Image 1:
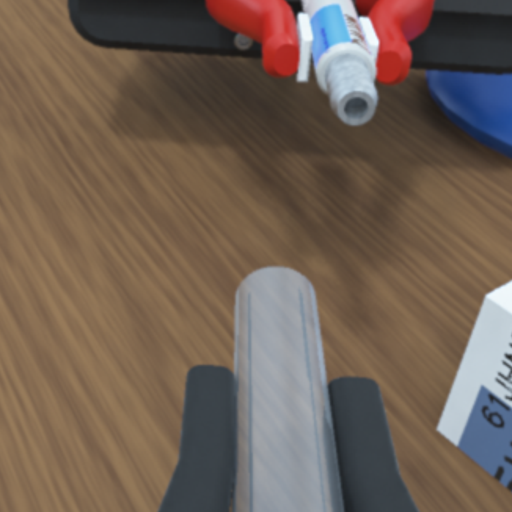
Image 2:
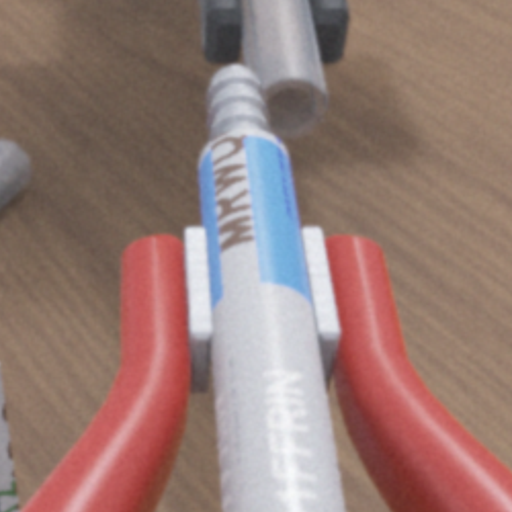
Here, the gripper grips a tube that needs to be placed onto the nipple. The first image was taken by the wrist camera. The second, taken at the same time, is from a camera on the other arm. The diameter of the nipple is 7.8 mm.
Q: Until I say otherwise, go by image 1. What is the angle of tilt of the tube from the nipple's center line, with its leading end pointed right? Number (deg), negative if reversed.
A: -0.5
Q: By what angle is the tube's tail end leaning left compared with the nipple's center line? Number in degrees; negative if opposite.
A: -0.5
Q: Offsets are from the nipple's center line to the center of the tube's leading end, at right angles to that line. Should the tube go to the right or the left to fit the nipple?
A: It should go to the right.
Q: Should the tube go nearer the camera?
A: Yes
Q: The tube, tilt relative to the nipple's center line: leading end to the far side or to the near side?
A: Far side
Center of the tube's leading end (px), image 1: [275, 299]
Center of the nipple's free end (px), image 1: [356, 108]
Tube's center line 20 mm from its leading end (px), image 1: [280, 384]
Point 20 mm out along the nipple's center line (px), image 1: [371, 162]
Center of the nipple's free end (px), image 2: [234, 85]
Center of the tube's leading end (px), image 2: [289, 109]
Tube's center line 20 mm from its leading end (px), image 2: [278, 37]
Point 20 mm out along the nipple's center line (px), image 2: [225, 4]
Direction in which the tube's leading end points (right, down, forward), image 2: [0.00, 0.72, -0.69]
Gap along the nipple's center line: 0.0252 m
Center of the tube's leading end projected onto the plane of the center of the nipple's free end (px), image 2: [307, 213]
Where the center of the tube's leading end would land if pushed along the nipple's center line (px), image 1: [271, 216]
